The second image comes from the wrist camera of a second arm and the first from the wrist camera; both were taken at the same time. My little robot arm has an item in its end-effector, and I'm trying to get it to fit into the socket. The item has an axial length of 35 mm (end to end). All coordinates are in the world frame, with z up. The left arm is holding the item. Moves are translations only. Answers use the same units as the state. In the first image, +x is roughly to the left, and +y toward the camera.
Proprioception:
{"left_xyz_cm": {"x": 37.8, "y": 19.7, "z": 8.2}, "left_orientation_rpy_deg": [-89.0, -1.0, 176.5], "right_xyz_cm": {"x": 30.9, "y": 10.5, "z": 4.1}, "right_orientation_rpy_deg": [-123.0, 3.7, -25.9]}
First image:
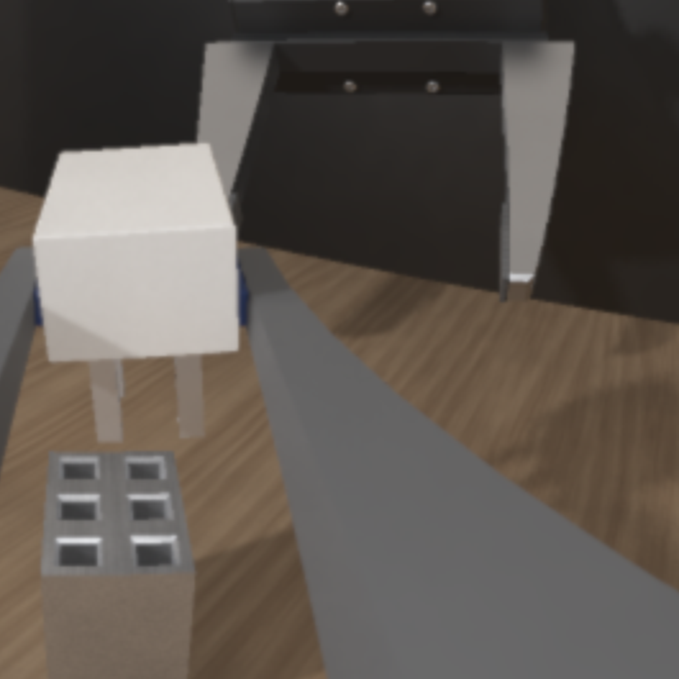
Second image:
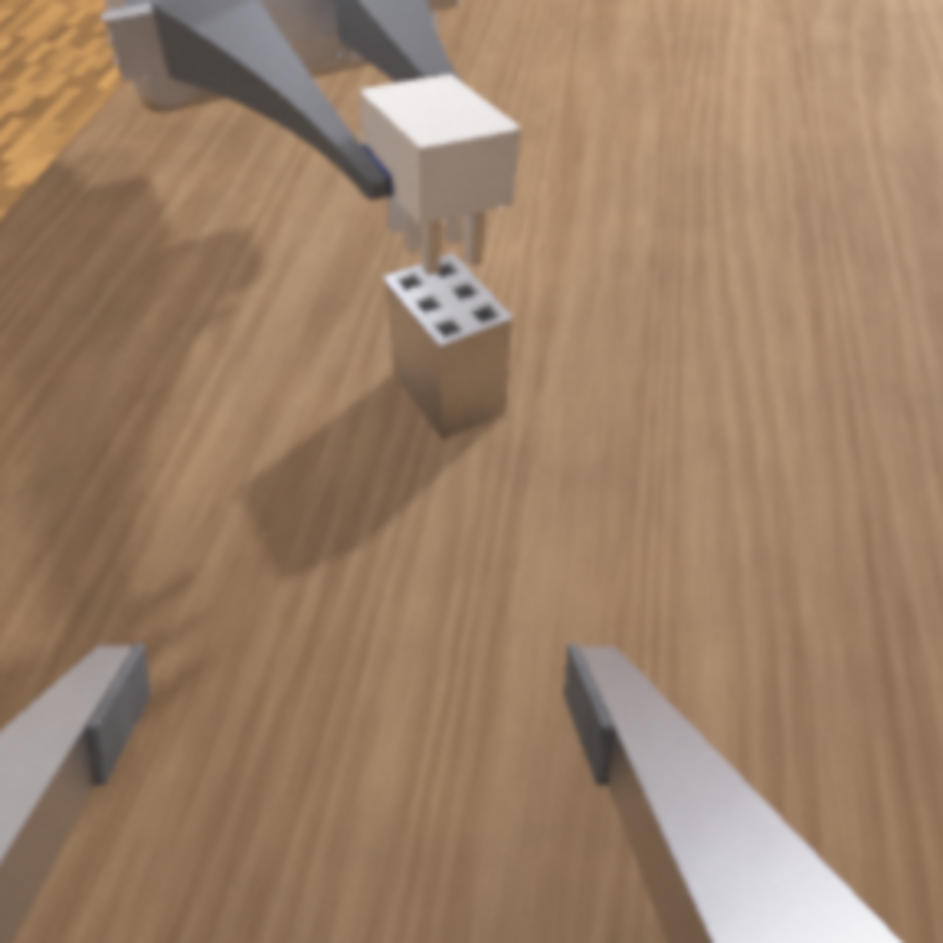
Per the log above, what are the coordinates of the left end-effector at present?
{"x": 37.8, "y": 19.7, "z": 8.2}
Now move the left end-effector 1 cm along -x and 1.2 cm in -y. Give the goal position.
{"x": 36.8, "y": 18.5, "z": 8.2}
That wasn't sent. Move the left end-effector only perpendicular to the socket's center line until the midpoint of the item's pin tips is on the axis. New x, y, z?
{"x": 38.4, "y": 20.0, "z": 8.2}
